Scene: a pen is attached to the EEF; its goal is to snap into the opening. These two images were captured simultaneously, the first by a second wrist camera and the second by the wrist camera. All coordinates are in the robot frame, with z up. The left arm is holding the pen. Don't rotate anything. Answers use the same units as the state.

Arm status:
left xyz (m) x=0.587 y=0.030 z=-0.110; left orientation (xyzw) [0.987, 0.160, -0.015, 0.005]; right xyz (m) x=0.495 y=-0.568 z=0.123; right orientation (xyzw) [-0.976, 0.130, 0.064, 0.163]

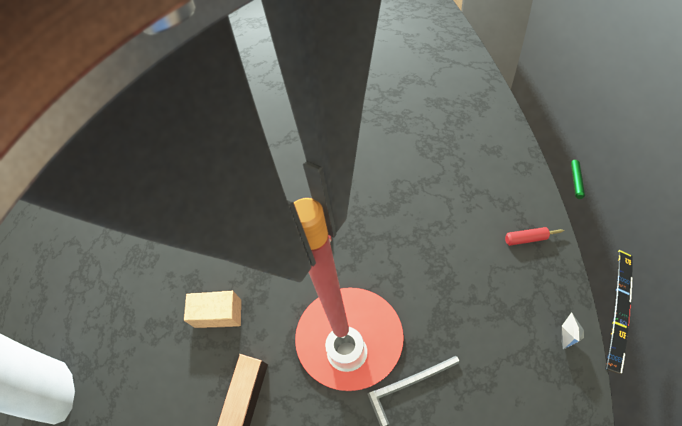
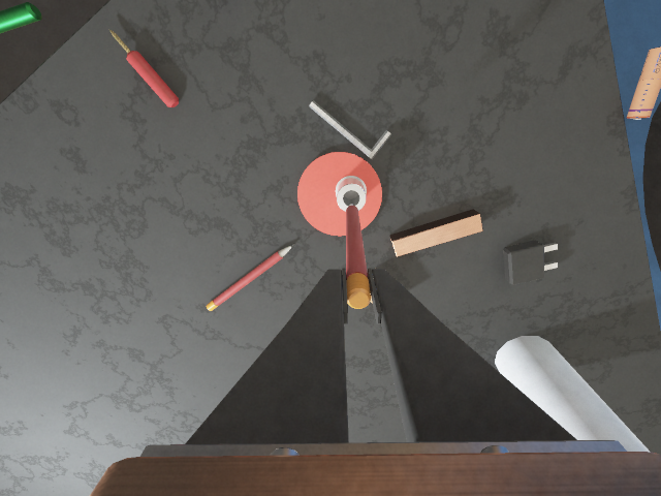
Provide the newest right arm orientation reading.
[-0.976, 0.130, 0.064, 0.163]
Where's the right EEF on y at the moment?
-0.568 m
